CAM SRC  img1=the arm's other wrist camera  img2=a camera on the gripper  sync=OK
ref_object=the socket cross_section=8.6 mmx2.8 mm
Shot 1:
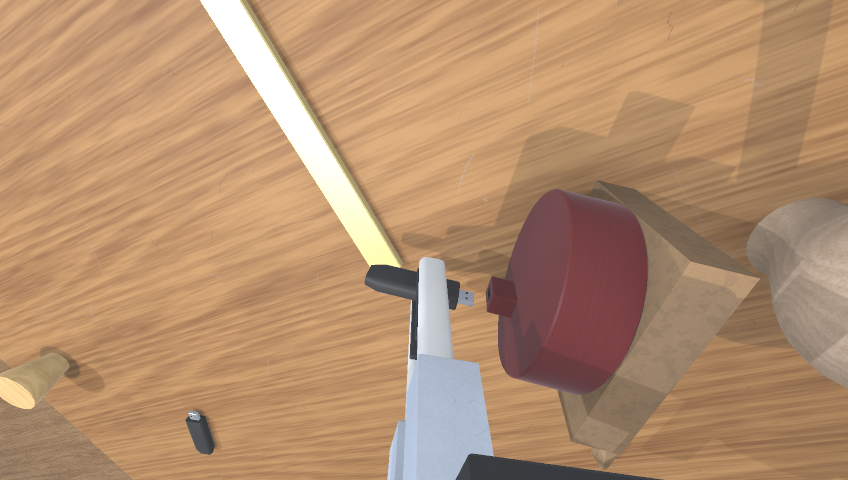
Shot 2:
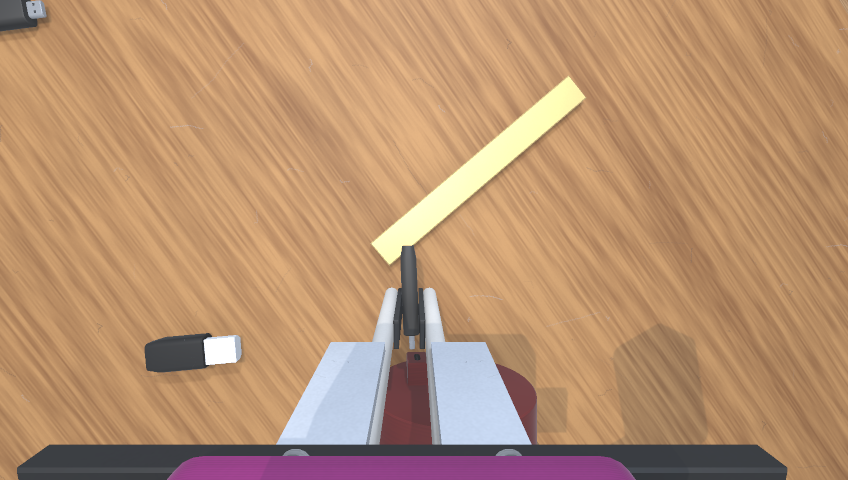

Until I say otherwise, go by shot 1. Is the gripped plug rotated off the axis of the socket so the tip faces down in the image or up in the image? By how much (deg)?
1° up
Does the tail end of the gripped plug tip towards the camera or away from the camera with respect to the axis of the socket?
away
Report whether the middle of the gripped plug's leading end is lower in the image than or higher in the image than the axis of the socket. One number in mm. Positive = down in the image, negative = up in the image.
4.3
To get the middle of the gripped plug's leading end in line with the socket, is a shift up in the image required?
yes
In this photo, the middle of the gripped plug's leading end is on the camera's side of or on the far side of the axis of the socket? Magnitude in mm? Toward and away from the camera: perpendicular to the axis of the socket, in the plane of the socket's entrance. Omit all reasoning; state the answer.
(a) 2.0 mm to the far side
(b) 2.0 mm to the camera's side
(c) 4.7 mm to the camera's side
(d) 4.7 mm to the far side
b
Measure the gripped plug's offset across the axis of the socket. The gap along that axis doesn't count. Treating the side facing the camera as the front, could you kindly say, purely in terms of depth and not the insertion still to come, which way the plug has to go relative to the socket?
Toward the back
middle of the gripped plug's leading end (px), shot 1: [473, 299]
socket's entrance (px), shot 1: [489, 293]
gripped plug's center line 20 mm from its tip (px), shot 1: [428, 288]
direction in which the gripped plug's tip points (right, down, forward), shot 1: [0.97, 0.22, -0.07]
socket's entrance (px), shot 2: [417, 357]
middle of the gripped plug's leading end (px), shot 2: [412, 346]
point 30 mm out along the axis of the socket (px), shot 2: [416, 295]
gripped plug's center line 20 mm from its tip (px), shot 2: [410, 304]
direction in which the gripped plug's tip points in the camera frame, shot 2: [0.04, 1.00, 0.00]
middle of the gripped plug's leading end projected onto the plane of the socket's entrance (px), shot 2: [412, 360]
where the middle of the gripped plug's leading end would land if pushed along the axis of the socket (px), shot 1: [487, 303]
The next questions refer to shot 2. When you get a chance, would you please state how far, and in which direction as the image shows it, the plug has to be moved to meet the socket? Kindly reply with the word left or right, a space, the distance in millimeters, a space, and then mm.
right 2.3 mm
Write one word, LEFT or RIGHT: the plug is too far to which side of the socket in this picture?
LEFT
